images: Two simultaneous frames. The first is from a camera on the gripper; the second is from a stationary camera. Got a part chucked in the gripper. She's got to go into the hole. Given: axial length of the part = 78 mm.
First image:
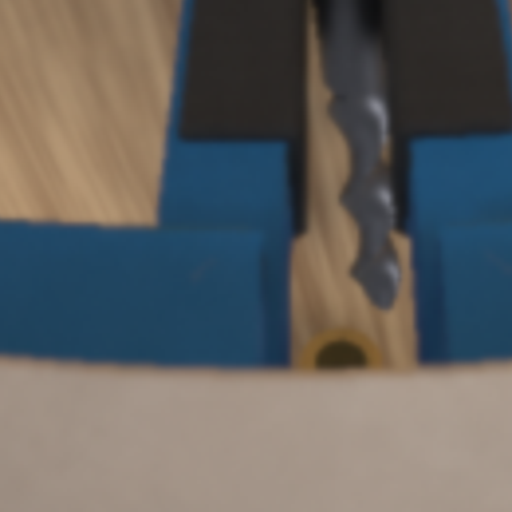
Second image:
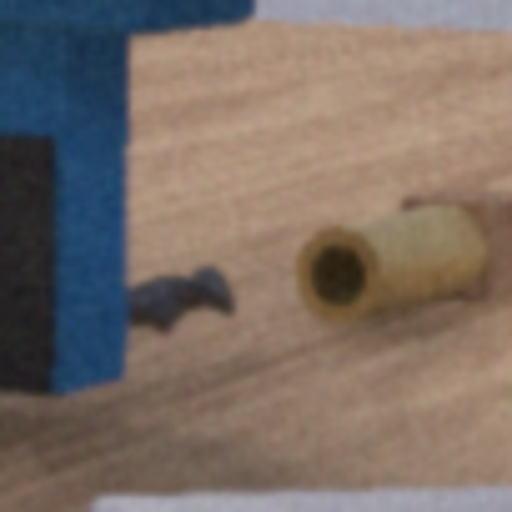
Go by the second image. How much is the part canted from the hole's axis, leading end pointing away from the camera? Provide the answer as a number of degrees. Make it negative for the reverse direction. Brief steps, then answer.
If it were straight, the part would be seen about 29° from end-on
It's seen about 26° from end-on
Its back end leans 29 - 26 = 3° closer to the camera, so its leading end points farther from the camera
Answer: 3

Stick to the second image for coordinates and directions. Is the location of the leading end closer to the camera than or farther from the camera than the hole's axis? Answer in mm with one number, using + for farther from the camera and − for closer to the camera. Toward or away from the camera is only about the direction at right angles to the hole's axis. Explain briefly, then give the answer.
The second image: leading end at (219, 291), hole at (338, 275)
The first image: leading end at (376, 292), hole at (341, 362)
Let g be the gap along the axis, d the offset away from the second image's camera, and s the offset downward in the second image
s ≈ -1.3 mm
In the second image it looks 13.3 mm out along the axis: 0.46 g + 0.89 d = 13.3
In the first image it looks 4.8 mm across the axis (right is positive): 0.97 d - 0.26 s = 4.8
Solving: g = 20.0 mm, d = 4.6 mm
Answer: 4.6
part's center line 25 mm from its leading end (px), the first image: (364, 180)
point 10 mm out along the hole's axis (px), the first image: (339, 329)
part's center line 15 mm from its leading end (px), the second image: (159, 307)
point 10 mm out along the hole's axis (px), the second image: (298, 285)
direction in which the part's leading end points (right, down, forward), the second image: [0.43, -0.13, 0.89]
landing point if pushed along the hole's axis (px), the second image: (301, 272)
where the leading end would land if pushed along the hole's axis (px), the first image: (376, 361)

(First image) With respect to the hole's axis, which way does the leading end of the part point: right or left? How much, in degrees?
3° right

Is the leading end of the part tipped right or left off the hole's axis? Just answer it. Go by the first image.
right
